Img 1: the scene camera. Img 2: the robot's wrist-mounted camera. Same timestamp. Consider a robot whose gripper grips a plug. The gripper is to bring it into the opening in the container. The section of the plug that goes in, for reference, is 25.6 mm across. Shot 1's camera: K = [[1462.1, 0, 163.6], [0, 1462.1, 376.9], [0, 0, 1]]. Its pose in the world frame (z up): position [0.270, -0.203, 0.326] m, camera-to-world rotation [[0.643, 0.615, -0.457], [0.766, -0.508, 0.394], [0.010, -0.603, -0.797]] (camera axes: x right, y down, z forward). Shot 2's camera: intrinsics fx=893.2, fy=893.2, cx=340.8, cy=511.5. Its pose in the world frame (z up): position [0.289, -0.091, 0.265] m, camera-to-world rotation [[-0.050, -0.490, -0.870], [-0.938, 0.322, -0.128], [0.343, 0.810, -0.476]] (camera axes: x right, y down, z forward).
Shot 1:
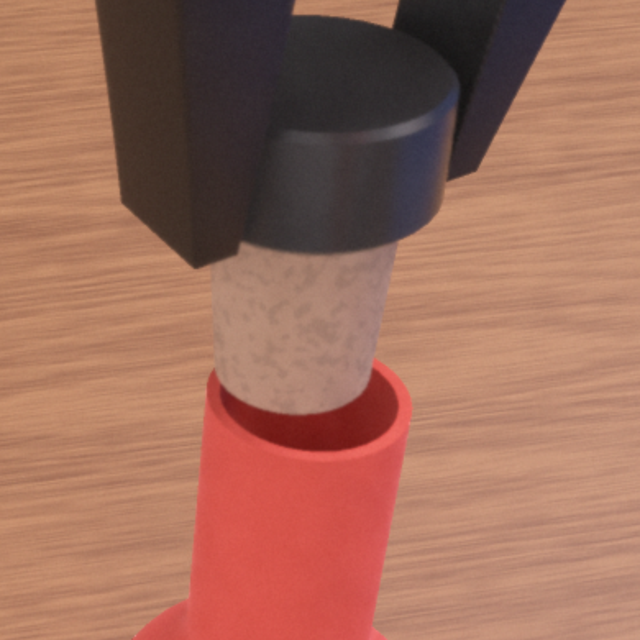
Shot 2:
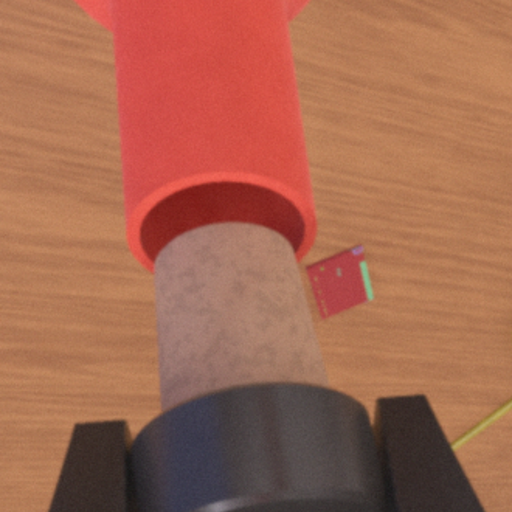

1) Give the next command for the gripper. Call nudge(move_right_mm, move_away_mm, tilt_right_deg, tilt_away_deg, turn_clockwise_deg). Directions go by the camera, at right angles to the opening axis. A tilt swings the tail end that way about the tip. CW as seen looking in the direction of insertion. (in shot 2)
nudge(0.2, -4.4, -3, 0, 0)
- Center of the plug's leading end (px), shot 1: (292, 365)
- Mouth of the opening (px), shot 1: (309, 395)
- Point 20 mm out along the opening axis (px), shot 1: (325, 277)
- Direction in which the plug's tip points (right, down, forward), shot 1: [-0.01, 0.80, 0.60]
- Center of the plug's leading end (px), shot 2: (225, 267)
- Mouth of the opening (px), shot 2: (223, 236)
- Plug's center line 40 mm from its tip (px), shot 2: (262, 500)
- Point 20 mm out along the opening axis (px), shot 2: (235, 349)
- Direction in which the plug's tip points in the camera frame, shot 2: [-0.18, -0.94, 0.30]
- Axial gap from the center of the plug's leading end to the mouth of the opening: 3 mm
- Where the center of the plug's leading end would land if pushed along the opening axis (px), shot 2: (223, 253)
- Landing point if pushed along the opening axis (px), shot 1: (290, 380)
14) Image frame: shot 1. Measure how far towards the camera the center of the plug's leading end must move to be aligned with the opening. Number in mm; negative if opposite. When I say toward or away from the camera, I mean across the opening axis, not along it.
3
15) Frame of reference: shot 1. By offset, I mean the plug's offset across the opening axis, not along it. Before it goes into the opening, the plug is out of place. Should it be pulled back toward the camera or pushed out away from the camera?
Pulled back
